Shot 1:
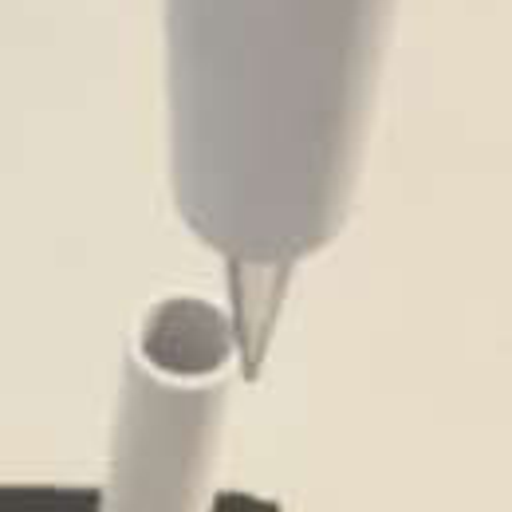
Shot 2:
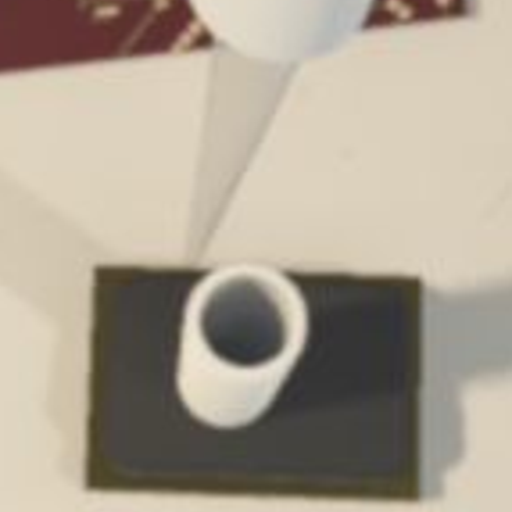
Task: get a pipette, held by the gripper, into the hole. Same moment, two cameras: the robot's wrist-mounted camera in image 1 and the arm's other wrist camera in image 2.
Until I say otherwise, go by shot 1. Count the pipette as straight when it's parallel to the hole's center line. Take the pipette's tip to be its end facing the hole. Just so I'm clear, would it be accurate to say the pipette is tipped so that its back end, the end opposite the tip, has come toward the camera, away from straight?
Yes

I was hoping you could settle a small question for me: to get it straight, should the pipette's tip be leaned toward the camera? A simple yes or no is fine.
Yes

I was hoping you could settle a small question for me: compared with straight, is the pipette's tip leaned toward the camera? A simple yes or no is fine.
No

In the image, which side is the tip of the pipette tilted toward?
Right

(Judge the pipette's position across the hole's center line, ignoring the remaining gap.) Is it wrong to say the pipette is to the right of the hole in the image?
No

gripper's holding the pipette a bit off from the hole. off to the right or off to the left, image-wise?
to the right

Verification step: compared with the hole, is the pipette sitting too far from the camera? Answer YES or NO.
NO
